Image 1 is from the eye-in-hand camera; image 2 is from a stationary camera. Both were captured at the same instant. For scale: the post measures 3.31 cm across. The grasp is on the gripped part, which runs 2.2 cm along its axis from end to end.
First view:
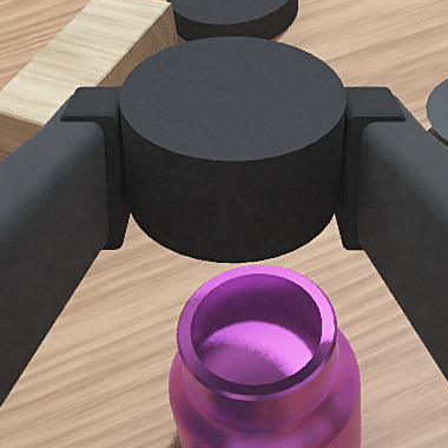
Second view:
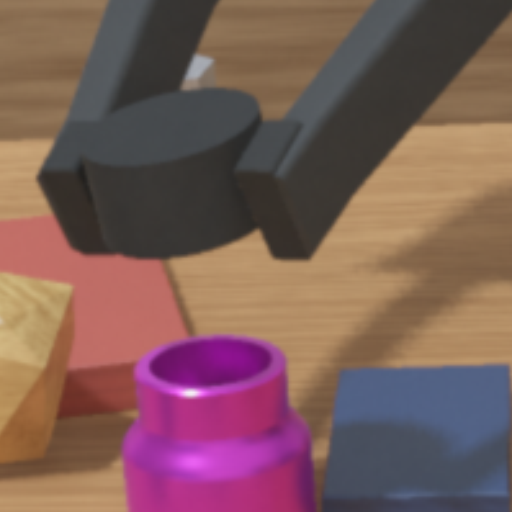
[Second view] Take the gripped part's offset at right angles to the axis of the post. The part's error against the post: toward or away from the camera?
Toward

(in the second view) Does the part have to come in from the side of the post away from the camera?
No

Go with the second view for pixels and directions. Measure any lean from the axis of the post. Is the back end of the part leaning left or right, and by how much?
Left, 8.7°

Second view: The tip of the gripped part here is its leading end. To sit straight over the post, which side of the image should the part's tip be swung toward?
Left

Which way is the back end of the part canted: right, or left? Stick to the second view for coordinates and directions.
It's canted left.

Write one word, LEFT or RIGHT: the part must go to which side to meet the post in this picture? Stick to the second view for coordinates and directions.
RIGHT

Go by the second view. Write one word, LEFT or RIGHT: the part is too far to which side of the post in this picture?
LEFT

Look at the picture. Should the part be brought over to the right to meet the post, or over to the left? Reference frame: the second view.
right

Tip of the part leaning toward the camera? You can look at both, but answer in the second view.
No
